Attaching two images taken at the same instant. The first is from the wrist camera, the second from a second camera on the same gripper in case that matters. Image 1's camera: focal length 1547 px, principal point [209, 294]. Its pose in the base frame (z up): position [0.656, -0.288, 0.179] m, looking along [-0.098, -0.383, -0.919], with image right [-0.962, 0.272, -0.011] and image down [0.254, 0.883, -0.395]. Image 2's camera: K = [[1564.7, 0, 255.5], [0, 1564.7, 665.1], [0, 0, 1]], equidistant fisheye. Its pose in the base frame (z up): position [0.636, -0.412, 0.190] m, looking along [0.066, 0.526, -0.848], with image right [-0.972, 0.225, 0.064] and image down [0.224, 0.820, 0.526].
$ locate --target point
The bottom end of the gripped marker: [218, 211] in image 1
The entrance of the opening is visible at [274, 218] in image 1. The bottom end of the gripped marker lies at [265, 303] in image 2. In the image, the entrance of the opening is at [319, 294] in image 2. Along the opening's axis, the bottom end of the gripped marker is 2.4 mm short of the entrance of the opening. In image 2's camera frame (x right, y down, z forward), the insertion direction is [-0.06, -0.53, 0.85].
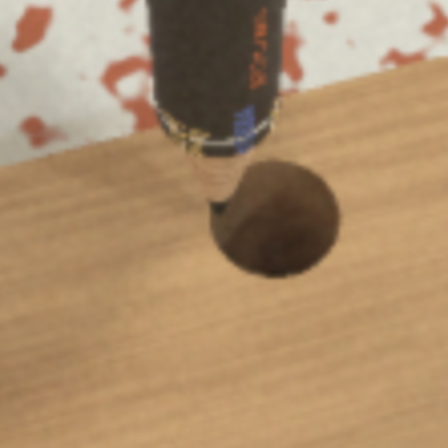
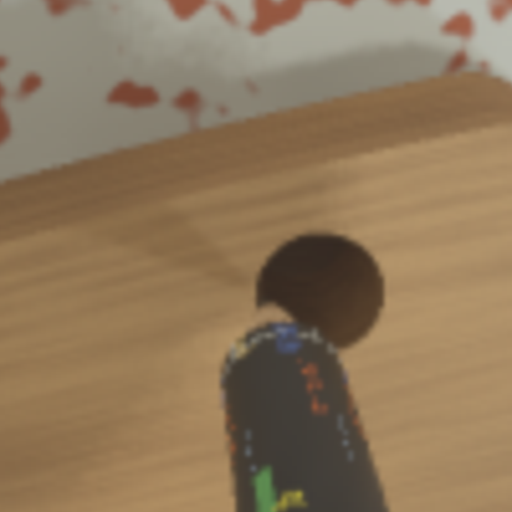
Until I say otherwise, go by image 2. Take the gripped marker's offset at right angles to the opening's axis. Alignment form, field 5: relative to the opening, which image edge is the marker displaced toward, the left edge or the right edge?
Left edge
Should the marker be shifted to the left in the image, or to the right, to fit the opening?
It should be shifted to the right.
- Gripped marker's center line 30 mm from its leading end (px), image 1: [216, 58]
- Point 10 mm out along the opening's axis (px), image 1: [277, 174]
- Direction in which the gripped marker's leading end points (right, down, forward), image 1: [0.01, 0.39, 0.92]
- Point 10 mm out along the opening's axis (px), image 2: [329, 325]
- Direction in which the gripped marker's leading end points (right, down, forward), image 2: [-0.06, -0.53, 0.85]
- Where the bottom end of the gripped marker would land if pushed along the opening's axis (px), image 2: [264, 296]
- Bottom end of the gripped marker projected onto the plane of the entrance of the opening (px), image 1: [218, 221]
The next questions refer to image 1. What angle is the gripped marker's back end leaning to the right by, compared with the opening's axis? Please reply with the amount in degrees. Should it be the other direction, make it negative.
0.0
